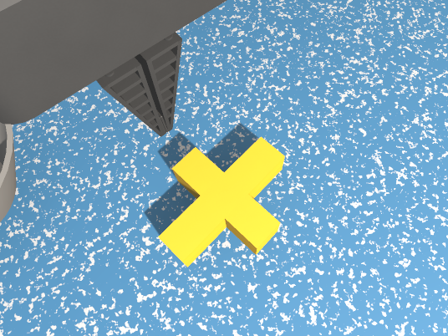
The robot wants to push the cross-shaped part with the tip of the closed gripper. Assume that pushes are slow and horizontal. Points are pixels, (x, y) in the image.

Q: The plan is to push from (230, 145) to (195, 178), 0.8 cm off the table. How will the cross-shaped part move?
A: It slides, and turns counterclockwise by about 25° (seen from above).
